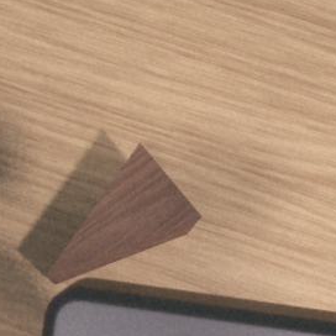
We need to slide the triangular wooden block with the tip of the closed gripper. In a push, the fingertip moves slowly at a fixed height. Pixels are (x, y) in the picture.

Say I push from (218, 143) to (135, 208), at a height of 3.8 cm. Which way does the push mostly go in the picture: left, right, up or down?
left

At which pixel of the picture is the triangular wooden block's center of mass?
(127, 221)

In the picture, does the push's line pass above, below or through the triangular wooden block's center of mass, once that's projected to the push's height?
Through it

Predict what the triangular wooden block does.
It slides along with almost no turn.
